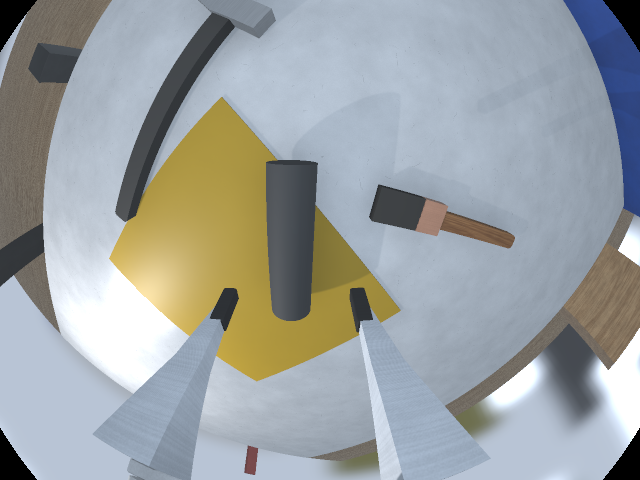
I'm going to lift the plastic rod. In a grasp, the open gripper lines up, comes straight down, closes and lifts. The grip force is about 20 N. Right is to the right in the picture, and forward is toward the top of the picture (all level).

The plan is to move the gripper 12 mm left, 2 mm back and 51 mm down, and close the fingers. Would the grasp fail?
Yes.
